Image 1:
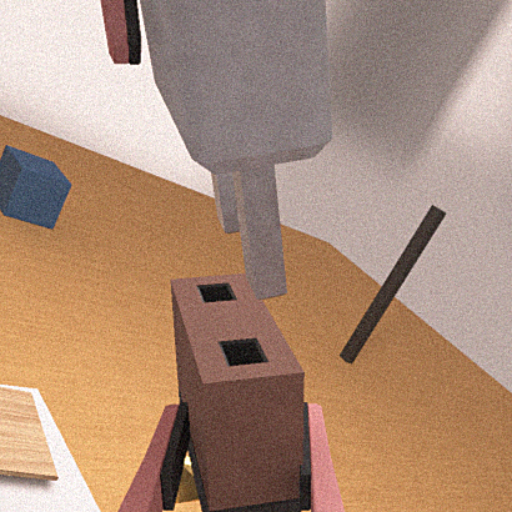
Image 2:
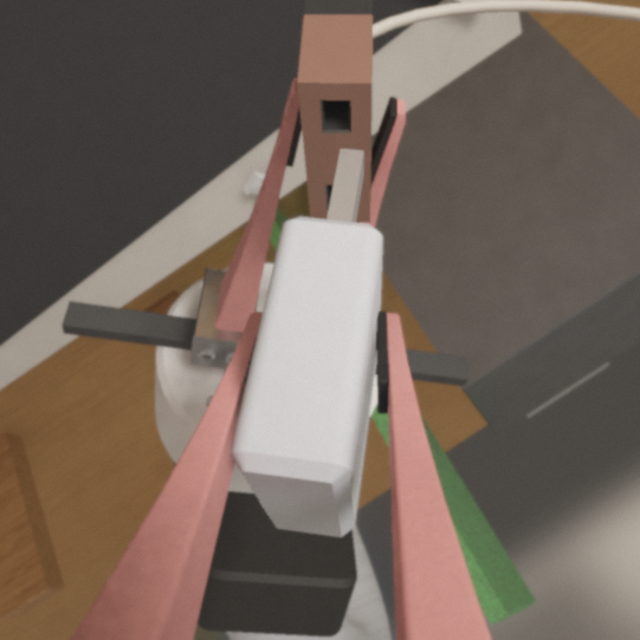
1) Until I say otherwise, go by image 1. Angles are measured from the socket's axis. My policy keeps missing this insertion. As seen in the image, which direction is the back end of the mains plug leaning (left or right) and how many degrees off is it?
Left, 6 degrees
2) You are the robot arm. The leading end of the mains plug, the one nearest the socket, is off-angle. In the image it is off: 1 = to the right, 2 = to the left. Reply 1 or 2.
1
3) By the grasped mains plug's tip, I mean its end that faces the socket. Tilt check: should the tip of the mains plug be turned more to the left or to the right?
left
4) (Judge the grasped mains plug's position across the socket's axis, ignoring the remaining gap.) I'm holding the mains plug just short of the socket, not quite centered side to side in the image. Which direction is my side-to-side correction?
Leftward.
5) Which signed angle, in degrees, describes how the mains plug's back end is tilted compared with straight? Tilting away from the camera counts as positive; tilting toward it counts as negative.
-6°
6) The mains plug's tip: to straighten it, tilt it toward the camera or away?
Toward, by 6°.
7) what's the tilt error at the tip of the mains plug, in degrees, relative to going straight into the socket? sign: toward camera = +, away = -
-6°
